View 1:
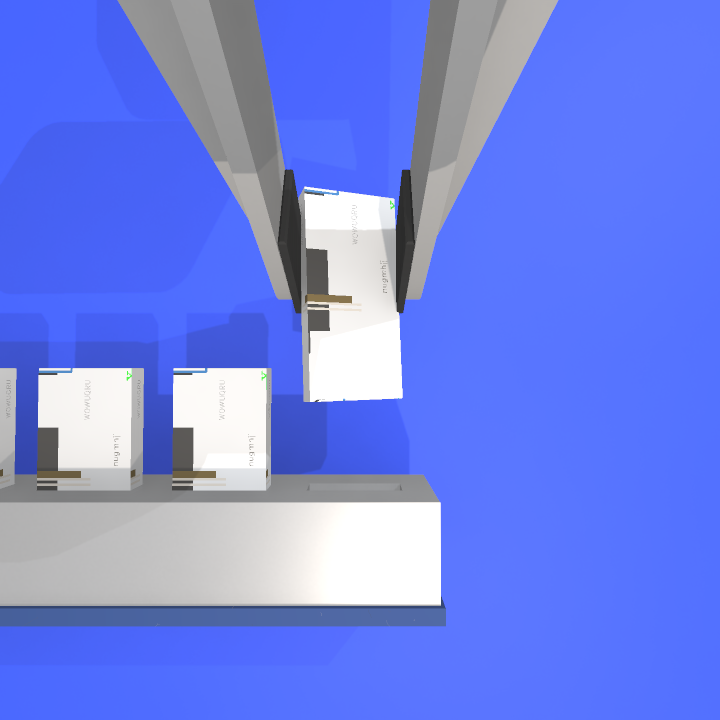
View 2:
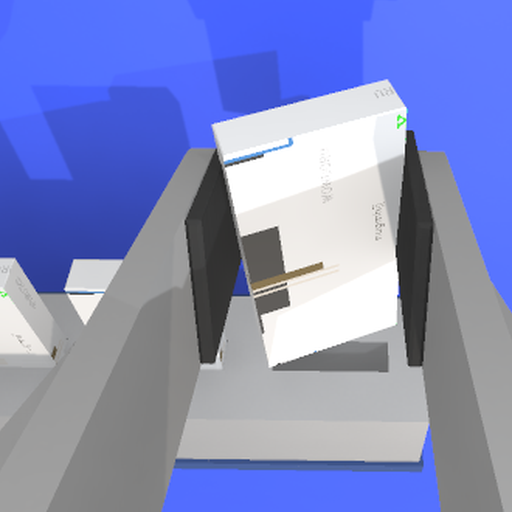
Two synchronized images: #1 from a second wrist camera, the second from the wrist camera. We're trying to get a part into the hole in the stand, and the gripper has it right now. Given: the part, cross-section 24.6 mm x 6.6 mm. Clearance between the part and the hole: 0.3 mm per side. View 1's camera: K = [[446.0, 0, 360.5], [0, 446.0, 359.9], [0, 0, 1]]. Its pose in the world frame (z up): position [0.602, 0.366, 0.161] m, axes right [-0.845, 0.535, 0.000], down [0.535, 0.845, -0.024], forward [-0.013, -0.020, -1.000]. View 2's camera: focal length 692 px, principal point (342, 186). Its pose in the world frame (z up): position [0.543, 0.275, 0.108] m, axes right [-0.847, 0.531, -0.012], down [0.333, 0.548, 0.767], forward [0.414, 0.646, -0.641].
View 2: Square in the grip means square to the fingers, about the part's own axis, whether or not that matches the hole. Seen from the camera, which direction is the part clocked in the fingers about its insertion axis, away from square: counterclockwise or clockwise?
counterclockwise
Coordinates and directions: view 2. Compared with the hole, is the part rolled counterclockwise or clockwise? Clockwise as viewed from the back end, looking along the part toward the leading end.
Counterclockwise
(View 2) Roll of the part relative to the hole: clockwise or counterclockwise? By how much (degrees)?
Counterclockwise, 21°
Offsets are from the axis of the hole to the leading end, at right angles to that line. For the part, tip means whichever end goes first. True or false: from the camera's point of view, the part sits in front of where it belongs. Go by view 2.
True
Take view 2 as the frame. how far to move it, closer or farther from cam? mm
farther, 6.7 mm
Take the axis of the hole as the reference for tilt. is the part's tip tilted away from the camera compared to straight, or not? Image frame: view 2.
no
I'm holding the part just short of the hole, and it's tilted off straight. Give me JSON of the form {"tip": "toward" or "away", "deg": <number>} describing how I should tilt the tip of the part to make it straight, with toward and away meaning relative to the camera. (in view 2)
{"tip": "away", "deg": 3}
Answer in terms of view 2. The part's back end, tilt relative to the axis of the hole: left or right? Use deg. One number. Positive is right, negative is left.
-2
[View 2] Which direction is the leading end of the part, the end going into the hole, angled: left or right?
right
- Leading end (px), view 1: (353, 400)
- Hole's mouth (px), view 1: (354, 486)
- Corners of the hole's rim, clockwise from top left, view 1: (309, 483), (400, 483), (402, 490), (306, 490)
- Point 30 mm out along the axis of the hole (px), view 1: (354, 375)
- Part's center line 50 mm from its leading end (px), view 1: (347, 210)
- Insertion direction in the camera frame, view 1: [0.00, 1.00, -0.02]
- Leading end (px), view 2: (328, 331)
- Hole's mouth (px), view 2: (330, 356)
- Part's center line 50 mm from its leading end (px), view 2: (311, 134)
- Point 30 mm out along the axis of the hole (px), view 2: (329, 282)
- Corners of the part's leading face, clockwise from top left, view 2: (259, 337), (382, 297), (396, 325), (269, 368)
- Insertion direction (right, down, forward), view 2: [0.00, 0.64, 0.77]
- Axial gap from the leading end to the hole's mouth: 23.8 mm
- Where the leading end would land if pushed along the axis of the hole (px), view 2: (329, 385)
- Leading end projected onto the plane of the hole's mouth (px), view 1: (353, 493)
